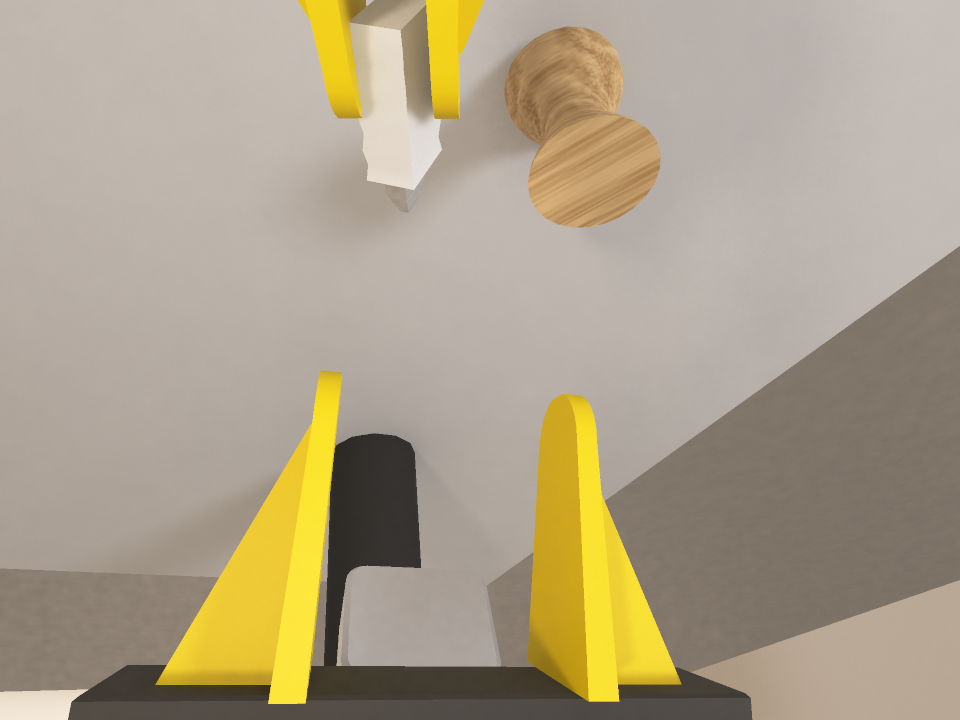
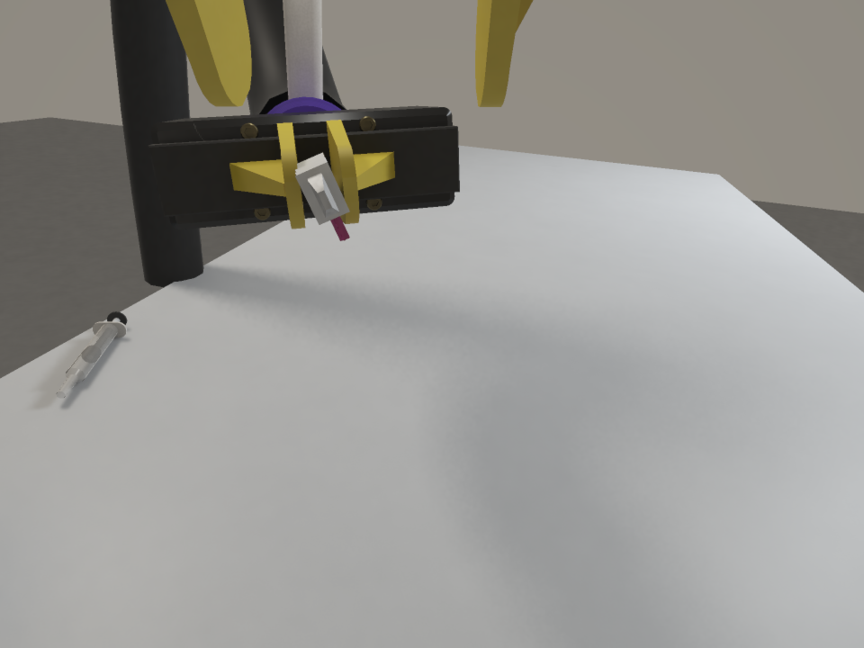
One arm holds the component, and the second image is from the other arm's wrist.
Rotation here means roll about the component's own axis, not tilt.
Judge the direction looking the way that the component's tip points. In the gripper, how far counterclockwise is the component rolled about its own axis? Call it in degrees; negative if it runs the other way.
-18.9

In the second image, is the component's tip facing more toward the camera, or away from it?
Toward
